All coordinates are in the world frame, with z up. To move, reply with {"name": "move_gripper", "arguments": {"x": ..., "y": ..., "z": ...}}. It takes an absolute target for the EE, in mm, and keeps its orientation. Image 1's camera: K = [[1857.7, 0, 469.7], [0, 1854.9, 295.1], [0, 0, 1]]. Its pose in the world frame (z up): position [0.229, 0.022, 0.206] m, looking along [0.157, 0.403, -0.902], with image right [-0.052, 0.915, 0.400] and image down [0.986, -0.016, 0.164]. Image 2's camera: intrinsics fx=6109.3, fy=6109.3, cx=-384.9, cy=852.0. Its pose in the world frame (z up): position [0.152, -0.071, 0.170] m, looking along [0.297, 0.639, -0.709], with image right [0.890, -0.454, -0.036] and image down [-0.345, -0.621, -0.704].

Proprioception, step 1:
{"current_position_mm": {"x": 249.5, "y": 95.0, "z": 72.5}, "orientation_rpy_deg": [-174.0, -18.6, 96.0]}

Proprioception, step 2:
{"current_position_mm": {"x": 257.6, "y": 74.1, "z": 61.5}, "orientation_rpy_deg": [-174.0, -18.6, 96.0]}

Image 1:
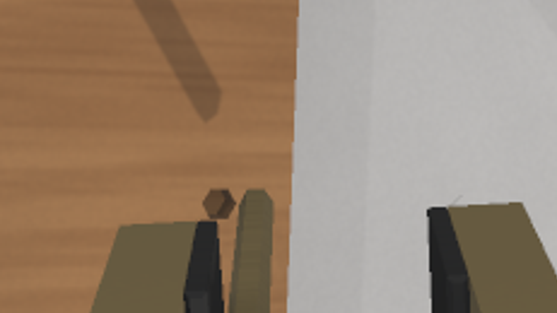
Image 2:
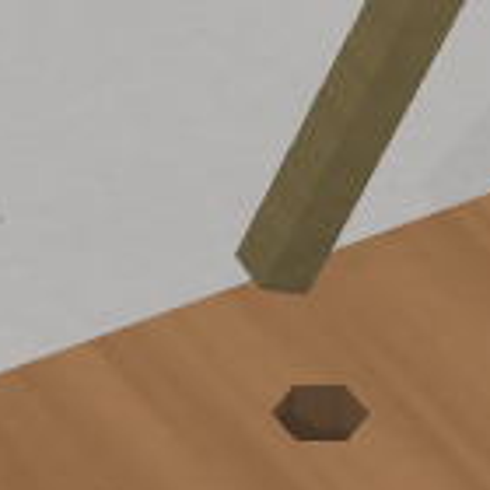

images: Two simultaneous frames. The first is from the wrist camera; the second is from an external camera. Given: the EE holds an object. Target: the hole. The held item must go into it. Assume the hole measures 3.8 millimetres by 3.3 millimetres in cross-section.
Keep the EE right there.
{"name": "move_gripper", "arguments": {"x": 257.6, "y": 74.1, "z": 61.5}}
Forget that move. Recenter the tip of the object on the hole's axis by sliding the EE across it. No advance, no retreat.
{"name": "move_gripper", "arguments": {"x": 258.4, "y": 71.8, "z": 61.5}}
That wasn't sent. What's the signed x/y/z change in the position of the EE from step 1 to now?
{"x": 8.1, "y": -20.9, "z": -11.0}
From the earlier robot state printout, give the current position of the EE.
{"x": 257.6, "y": 74.1, "z": 61.5}
